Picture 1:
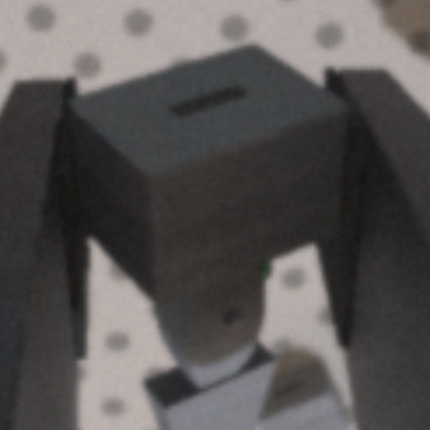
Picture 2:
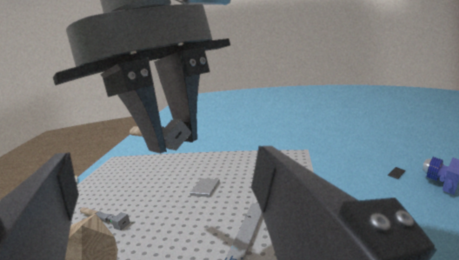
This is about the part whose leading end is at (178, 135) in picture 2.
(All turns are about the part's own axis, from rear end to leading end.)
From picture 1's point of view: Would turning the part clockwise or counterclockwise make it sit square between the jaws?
Clockwise
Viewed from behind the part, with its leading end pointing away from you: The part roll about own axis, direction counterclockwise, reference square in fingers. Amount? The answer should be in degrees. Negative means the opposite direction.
-29
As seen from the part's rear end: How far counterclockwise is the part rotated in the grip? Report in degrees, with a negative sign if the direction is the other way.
-29
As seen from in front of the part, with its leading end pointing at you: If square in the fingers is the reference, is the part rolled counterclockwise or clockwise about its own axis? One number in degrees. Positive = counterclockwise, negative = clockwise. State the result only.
29
